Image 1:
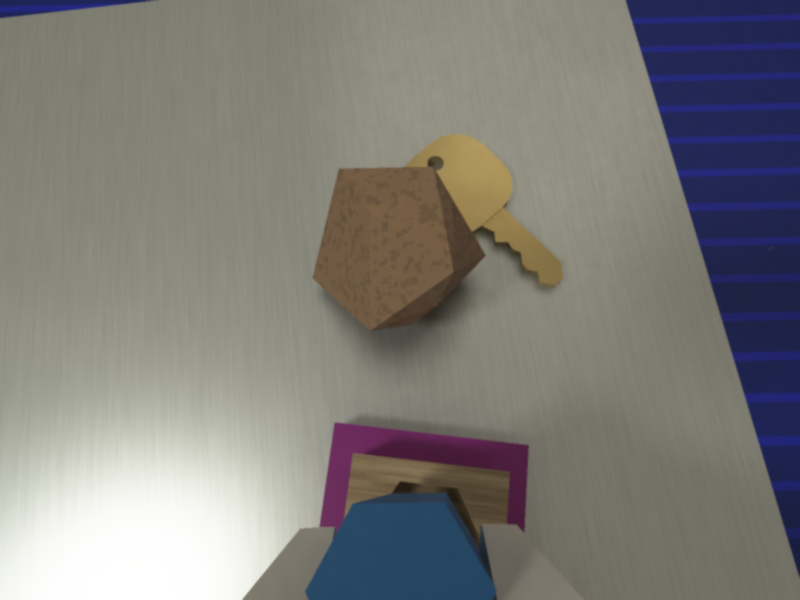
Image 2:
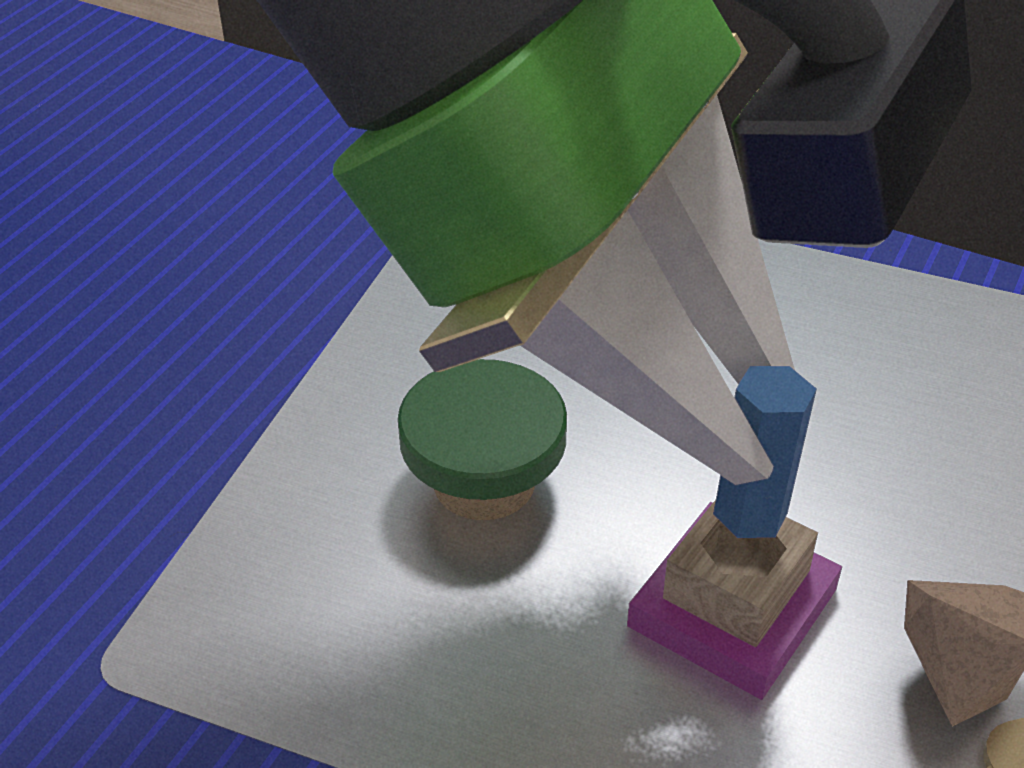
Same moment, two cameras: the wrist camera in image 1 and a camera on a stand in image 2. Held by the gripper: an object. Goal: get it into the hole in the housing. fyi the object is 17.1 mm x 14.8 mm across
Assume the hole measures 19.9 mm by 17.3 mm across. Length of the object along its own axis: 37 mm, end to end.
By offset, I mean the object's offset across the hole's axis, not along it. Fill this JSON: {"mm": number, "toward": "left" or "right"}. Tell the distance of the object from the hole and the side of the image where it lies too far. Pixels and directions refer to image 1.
{"mm": 0.9, "toward": "left"}
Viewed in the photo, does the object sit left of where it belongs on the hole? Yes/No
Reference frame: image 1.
Yes
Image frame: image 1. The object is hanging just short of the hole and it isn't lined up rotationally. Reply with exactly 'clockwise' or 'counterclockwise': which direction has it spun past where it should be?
counterclockwise
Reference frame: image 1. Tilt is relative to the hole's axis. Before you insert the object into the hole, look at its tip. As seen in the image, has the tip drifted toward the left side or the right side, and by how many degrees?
The right side, 4 degrees
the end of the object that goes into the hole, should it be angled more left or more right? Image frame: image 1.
left
